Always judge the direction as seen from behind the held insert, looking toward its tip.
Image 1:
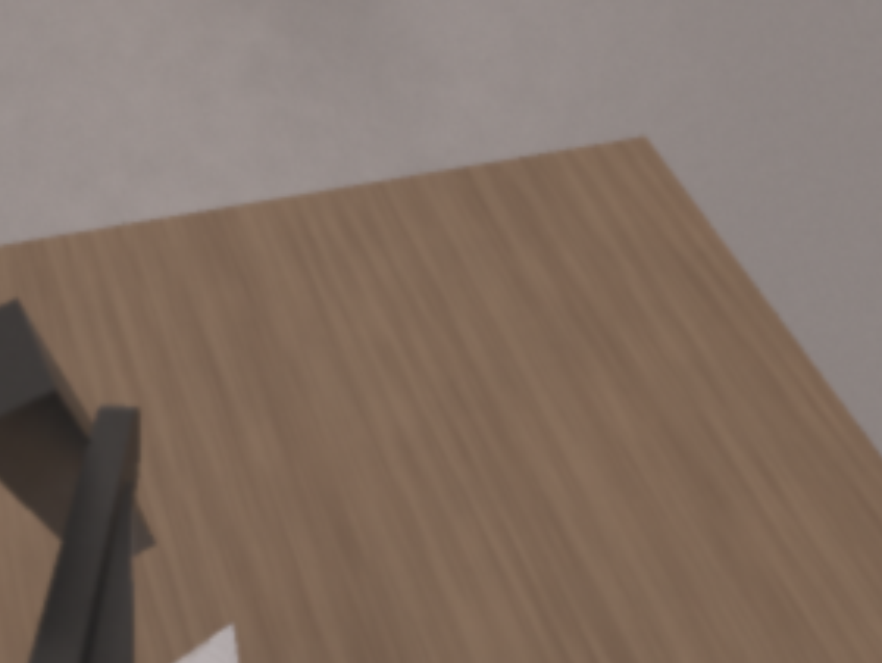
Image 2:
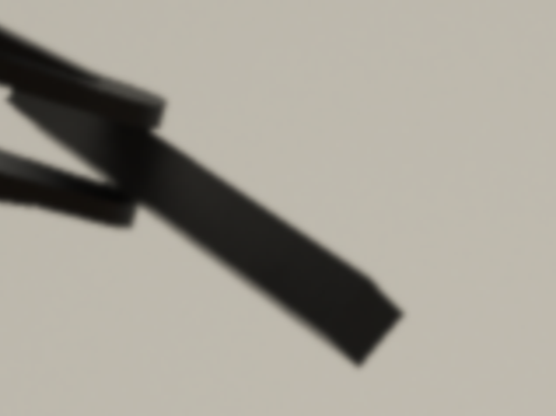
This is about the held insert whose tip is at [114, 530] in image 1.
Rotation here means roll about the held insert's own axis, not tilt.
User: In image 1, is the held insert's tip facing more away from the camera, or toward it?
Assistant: away
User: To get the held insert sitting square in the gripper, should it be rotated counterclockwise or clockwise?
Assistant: clockwise
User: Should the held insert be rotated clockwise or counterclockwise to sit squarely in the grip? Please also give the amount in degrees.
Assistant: clockwise, 29 degrees
